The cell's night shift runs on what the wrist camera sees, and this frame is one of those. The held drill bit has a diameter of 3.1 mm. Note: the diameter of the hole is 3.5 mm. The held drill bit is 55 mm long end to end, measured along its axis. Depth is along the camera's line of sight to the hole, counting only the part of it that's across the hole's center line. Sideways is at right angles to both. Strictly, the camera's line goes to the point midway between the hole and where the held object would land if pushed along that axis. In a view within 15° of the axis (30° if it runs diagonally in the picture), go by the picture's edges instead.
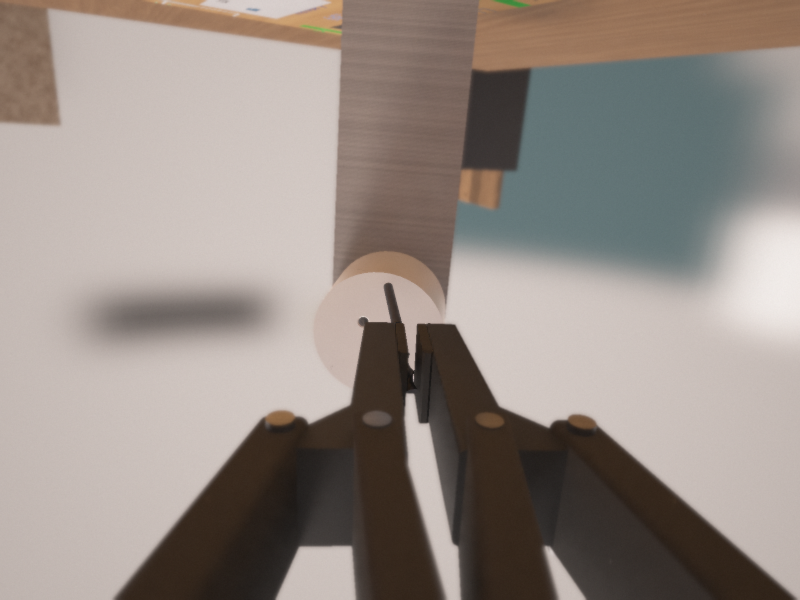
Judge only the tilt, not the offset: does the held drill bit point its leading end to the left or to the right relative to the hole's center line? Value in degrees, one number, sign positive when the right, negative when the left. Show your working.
Leading end at (388, 286)
50 mm back along its center line: (409, 377)
If it were straight, that would be at (365, 344)
The difference has a component of 54.2 px to the right
At about 4.09 px/mm, that's 54.2 / 4.09 = 13.3 mm
Its tail end leans asin(13.3 / 50) = 15° that way, so its leading end points to the left
Final answer: -15
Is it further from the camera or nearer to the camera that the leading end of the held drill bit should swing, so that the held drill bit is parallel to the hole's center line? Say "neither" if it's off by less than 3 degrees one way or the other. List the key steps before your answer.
Leading end at (388, 286)
50 mm back along its center line: (409, 377)
If it were straight, that would be at (365, 344)
The difference has a component of 17.5 px further from the camera
At about 3.74 px/mm, that's 17.5 / 3.74 = 4.7 mm
Its tail end leans asin(4.7 / 50) = 5° that way, so its leading end points nearer to the camera
Final answer: further
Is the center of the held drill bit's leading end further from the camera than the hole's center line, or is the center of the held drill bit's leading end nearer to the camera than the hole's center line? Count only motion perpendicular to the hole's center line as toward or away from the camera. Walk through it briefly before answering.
Leading end at (388, 286), hole at (363, 321)
Gap along the axis ≈ 2.3 mm
Pushed straight in, it lands at (388, 284)
Its miss has a component of 44.3 px nearer to the camera
Scale that way ≈ 2.79 px/mm
Offset = 44.3 / 2.79 = 15.9 mm
Final answer: nearer
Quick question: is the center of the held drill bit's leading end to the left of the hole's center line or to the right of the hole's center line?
right
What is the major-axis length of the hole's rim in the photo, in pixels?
10
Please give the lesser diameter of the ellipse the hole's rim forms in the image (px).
10
